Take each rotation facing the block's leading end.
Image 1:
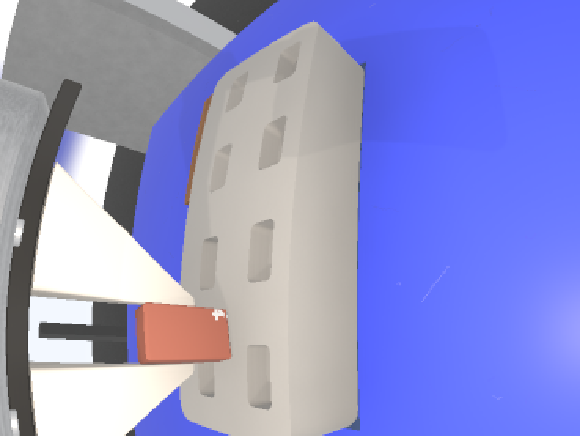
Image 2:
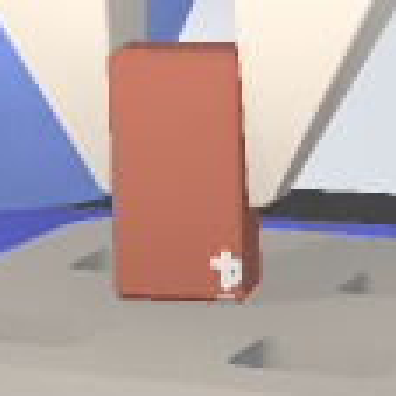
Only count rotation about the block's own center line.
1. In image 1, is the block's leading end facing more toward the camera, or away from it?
Away

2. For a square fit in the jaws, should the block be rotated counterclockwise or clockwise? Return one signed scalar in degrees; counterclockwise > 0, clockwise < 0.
11
